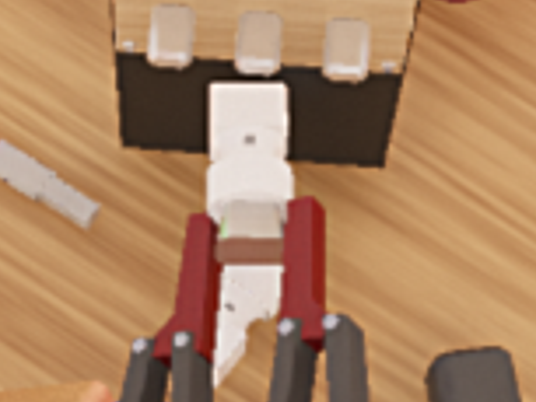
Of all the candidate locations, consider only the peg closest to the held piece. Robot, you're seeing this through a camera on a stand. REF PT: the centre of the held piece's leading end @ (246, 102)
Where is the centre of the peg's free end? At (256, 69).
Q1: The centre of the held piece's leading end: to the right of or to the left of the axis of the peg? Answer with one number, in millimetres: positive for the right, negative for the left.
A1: -2.5
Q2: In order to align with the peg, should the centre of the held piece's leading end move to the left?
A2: No
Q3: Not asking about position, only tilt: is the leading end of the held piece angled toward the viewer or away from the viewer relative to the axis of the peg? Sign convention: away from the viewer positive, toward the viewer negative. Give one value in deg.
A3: 17
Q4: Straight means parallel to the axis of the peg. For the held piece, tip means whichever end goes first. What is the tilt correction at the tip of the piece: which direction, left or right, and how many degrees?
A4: Right, 5°
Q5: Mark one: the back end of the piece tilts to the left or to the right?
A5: right
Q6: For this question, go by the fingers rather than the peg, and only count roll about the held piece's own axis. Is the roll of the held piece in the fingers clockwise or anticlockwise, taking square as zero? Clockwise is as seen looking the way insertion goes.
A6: Clockwise
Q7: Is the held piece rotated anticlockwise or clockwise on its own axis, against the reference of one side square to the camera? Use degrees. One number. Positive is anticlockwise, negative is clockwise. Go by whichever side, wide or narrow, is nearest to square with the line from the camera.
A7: -5
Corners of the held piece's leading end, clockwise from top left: (211, 82), (284, 83), (281, 122), (209, 121)
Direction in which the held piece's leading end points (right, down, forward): [-0.03, -0.77, 0.64]
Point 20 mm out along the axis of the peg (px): (252, 120)
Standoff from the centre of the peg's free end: 13.1 mm
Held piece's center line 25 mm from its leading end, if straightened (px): (241, 167)
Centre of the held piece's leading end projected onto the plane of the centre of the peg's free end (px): (249, 69)
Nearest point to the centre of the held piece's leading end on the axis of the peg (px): (253, 103)
